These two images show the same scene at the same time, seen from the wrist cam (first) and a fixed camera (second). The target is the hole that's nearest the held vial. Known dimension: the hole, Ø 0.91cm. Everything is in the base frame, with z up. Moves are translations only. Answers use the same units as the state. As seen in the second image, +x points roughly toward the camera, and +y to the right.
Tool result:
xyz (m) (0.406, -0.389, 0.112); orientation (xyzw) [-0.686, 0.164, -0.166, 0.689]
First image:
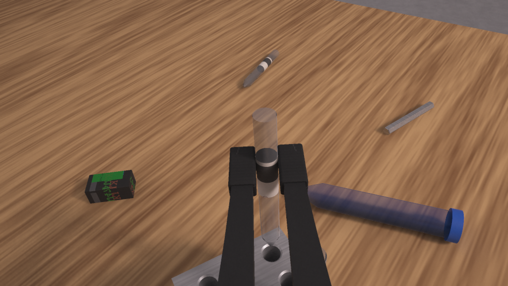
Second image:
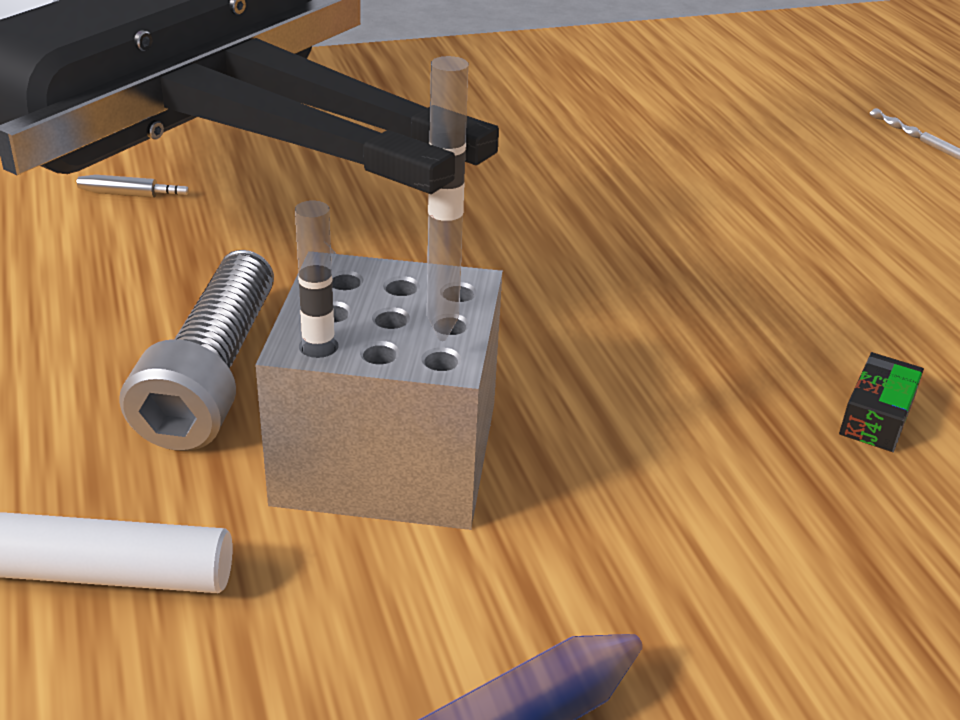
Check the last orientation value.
[-0.686, 0.164, -0.166, 0.689]
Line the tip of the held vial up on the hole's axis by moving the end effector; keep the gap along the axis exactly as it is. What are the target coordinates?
(0.406, -0.389, 0.112)
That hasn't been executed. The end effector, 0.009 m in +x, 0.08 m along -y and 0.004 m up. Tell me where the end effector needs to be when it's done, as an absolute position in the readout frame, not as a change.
(0.415, -0.469, 0.116)
